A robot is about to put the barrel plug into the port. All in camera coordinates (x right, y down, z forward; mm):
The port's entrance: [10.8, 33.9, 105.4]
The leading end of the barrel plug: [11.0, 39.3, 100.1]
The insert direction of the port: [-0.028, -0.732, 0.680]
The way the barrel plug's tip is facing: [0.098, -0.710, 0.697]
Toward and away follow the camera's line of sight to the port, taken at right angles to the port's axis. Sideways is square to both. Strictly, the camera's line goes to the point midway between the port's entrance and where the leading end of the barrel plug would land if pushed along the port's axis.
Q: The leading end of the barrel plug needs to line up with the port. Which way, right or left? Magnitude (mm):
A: 0 mm
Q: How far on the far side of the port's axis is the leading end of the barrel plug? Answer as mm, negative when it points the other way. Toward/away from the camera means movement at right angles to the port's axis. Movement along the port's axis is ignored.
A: 0
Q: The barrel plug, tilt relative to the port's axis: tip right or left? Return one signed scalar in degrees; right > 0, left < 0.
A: 7
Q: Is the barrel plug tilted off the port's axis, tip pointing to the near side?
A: No
